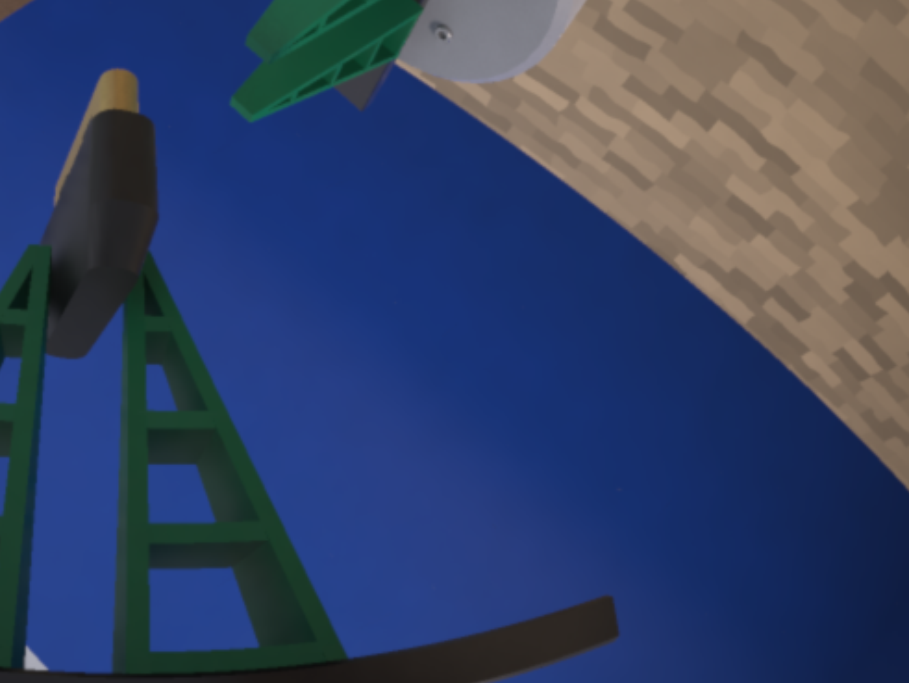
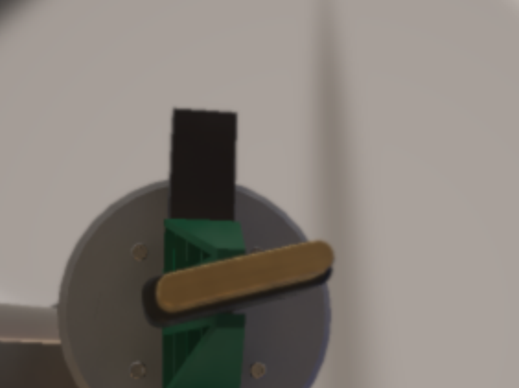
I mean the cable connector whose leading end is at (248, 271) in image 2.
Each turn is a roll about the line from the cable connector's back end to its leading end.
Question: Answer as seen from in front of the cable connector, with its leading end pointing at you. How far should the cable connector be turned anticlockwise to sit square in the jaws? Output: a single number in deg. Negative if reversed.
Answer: -14
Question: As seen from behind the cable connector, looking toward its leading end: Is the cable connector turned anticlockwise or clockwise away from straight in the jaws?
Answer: clockwise
